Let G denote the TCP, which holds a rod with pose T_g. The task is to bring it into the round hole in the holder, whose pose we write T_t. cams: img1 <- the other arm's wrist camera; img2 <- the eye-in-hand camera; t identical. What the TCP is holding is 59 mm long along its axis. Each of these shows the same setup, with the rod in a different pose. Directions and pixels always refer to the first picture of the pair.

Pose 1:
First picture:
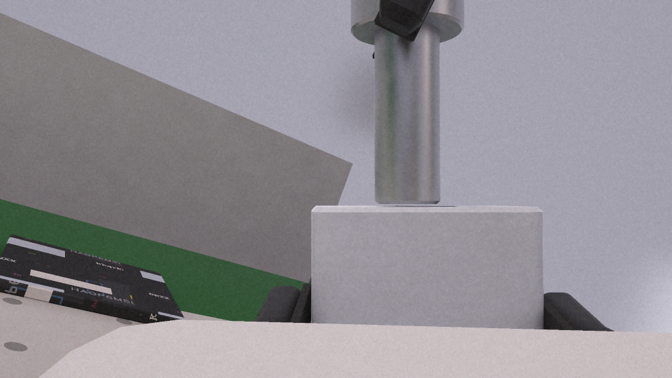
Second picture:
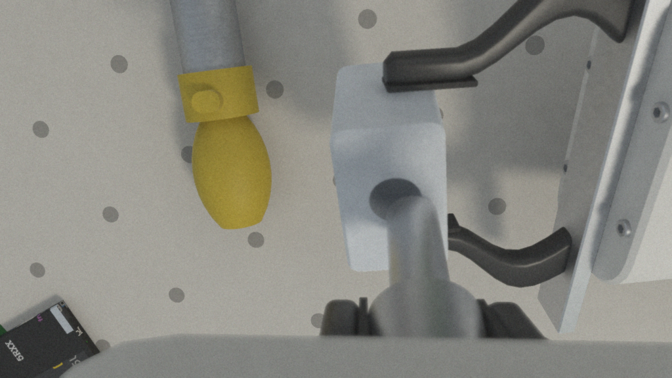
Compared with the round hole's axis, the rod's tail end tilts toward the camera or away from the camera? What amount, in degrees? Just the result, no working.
0°

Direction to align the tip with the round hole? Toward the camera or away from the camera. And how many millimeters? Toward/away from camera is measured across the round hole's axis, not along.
4.3 mm away

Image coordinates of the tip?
(407, 203)

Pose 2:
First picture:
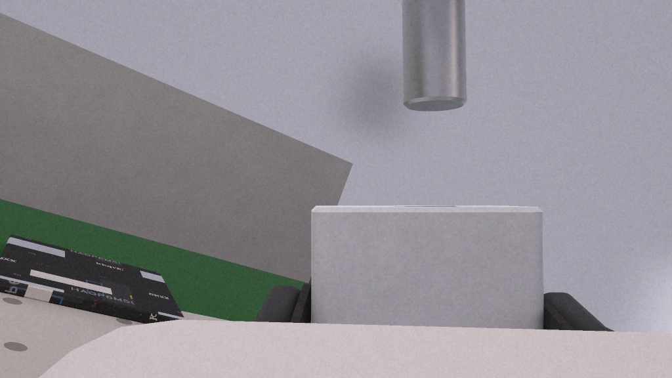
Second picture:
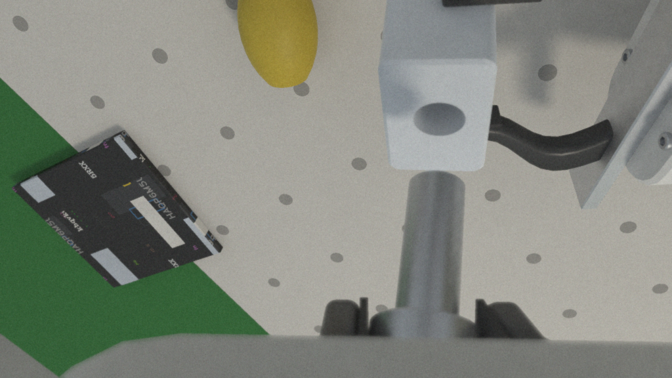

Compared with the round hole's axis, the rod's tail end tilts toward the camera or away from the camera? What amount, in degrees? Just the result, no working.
2° away

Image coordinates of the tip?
(434, 106)

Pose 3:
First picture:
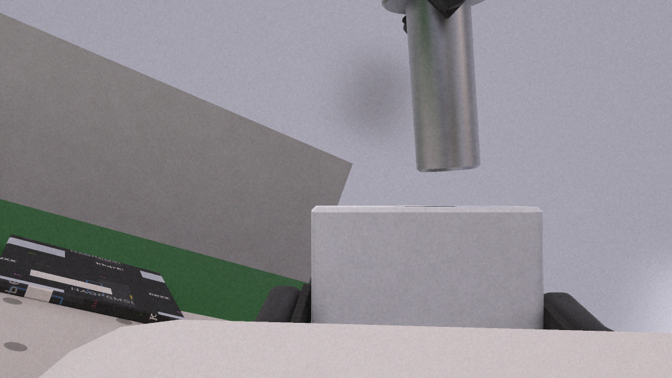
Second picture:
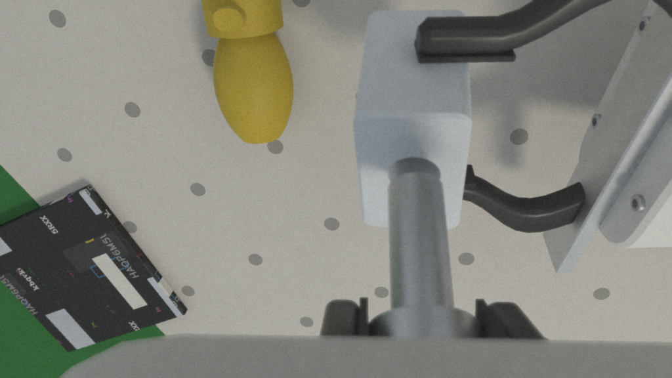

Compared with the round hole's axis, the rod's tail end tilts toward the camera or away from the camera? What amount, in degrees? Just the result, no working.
6° toward

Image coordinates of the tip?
(448, 169)

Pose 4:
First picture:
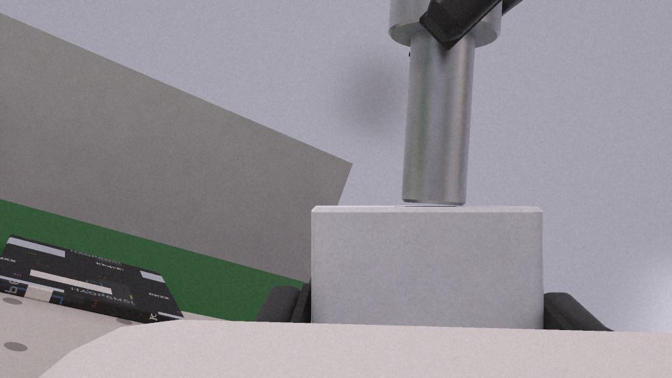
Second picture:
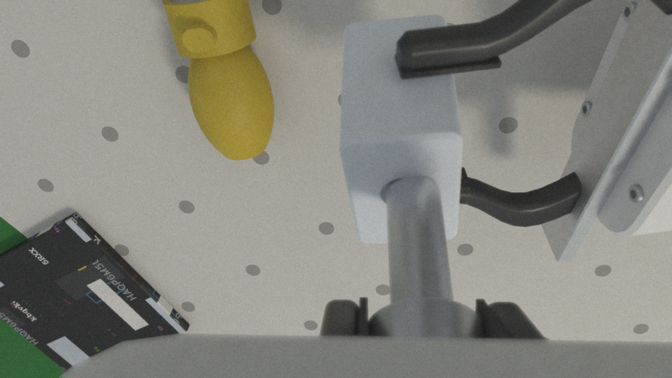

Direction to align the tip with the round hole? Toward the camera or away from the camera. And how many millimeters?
1.0 mm away

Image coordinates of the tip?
(433, 203)

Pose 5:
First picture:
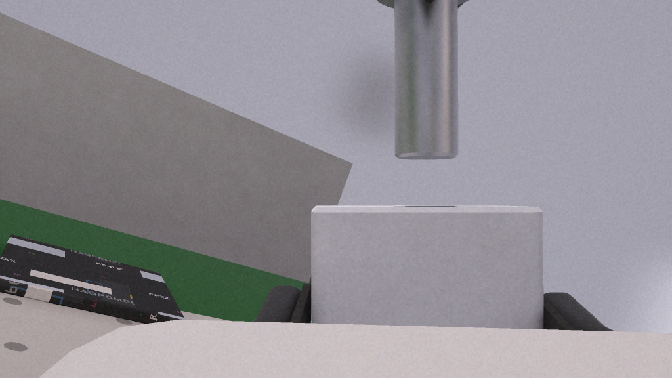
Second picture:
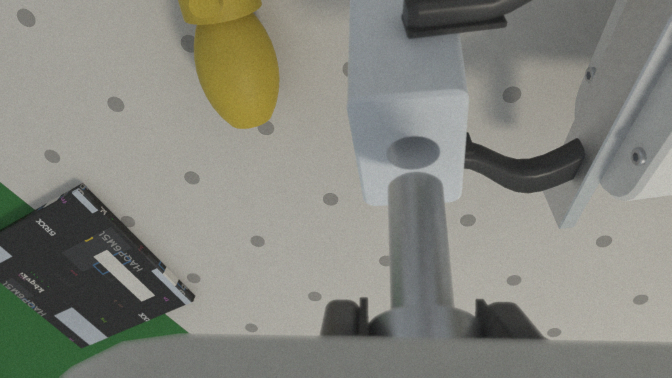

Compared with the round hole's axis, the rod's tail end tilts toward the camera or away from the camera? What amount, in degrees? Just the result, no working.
0°

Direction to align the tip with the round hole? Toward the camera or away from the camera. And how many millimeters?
0.0 mm

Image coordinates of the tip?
(426, 157)
